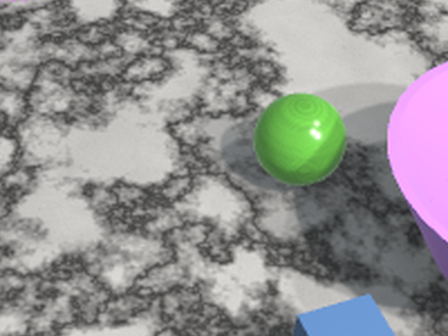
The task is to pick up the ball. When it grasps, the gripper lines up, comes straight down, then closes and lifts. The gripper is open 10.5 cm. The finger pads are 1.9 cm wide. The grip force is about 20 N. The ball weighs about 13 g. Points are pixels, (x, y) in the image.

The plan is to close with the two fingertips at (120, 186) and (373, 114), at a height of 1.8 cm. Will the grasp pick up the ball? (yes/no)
yes
